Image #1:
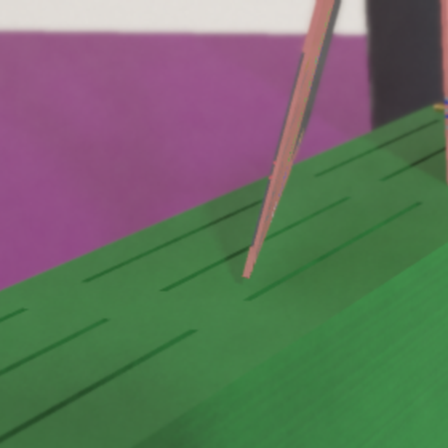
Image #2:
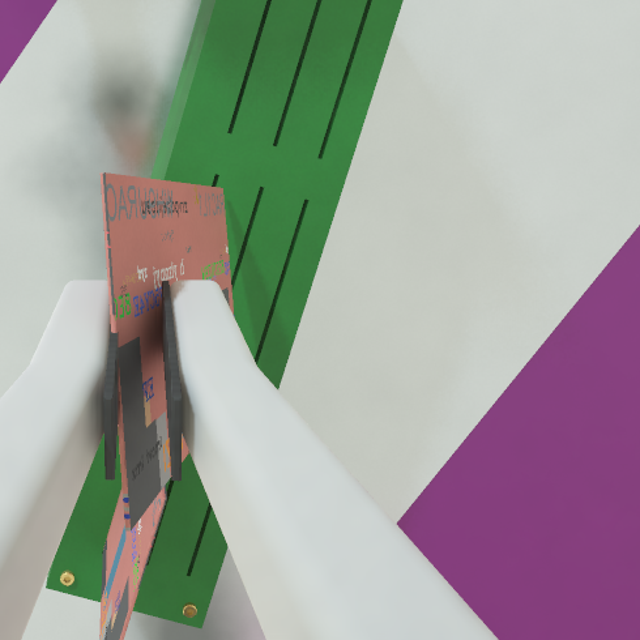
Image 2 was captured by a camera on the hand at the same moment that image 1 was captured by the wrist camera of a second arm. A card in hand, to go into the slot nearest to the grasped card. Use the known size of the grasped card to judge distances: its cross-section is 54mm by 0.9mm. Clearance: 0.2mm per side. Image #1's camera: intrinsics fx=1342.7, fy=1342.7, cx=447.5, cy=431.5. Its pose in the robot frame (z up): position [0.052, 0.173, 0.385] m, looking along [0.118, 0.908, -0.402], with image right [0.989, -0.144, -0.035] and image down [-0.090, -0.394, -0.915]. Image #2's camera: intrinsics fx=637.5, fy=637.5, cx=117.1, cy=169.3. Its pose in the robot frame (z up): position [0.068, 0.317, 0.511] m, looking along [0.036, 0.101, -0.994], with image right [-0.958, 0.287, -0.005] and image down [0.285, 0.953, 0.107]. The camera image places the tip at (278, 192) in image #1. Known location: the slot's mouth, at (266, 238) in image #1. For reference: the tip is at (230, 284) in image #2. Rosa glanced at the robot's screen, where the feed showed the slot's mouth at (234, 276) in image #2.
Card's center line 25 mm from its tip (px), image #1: (320, 37)
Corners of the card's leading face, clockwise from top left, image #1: (301, 125), (307, 127), (250, 274), (244, 272)
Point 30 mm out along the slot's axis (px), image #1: (247, 36)
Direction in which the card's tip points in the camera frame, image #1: [-0.31, 0.77, 0.56]
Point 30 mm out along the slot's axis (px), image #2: (256, 310)
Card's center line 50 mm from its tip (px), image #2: (180, 312)
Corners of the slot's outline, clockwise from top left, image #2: (259, 189), (263, 191), (211, 360), (207, 359)
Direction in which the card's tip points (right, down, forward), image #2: [0.37, 0.05, 0.93]
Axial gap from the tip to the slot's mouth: 7.1 mm
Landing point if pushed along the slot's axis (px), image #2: (225, 277)
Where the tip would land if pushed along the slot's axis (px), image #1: (282, 238)

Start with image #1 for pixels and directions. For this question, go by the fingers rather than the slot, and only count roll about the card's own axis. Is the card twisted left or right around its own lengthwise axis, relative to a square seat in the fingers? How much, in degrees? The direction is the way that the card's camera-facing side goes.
Right, 4°

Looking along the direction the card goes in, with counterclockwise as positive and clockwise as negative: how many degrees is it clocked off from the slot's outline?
22°

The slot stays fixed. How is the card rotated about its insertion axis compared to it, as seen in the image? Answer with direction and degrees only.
counterclockwise 22 degrees

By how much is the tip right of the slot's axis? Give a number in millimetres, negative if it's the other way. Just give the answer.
2.6

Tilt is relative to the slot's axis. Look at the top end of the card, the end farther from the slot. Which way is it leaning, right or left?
Right

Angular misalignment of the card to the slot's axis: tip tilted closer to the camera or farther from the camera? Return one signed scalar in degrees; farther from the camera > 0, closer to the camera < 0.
15

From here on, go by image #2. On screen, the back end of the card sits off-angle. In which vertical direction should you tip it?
Down

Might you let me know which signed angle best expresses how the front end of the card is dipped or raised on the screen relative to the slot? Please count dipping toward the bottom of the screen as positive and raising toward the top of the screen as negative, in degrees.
+9°
